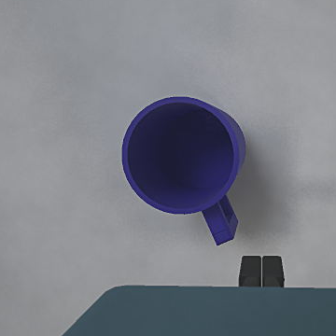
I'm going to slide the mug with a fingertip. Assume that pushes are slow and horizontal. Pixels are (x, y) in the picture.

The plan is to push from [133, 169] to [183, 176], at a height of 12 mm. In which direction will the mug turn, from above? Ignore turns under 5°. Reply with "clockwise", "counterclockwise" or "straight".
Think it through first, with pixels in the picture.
In the picture, it goes mostly right.
The center of mass is at [198, 159]. Projected to the push's height, it's at [203, 156].
The push's line passes below the center of mass.
Pushing right, below the center of mass, turns it counterclockwise.
Answer: counterclockwise
